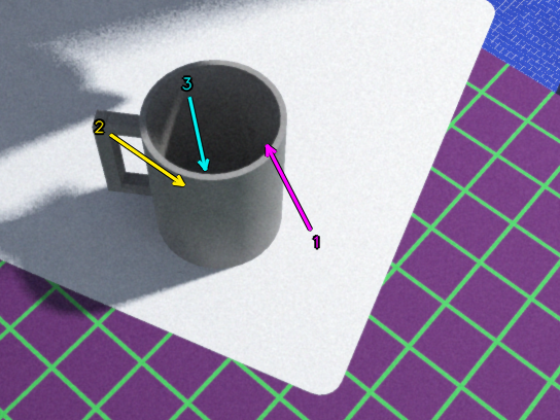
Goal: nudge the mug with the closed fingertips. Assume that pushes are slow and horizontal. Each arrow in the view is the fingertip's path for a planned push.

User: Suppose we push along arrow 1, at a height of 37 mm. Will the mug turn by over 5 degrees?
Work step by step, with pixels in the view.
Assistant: The push goes from [310, 229] to [267, 146].
In the view, it goes mostly up.
The center of mass is at [206, 173]. Projected to the push's height, it's at [207, 180].
The push's line passes right of the center of mass.
Pushing up, right of the center of mass, turns it counterclockwise.
Answer: Yes.
